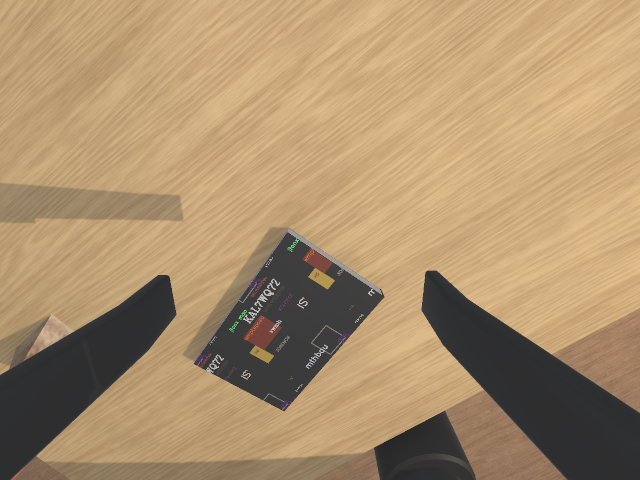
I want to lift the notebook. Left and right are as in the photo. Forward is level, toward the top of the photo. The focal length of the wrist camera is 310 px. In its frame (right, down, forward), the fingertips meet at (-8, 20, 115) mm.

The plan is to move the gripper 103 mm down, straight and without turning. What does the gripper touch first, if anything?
Nothing
